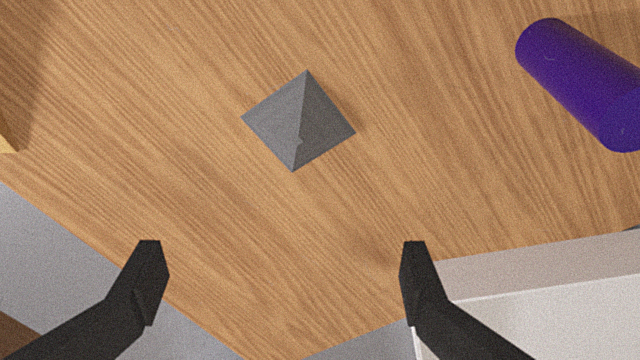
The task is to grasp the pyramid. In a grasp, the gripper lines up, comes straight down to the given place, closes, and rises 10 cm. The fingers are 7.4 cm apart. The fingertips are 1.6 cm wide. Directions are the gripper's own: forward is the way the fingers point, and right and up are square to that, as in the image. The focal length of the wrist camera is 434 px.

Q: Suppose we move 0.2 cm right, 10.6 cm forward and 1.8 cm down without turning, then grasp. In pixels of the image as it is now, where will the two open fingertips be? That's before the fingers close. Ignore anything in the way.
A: (232, 138) and (369, 138)

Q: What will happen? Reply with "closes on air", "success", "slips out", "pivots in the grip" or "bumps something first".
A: slips out

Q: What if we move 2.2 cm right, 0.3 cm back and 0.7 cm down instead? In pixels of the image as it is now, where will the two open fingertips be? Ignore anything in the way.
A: (236, 279) and (468, 280)

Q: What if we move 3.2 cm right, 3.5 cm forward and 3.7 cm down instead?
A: (281, 260) and (452, 261)
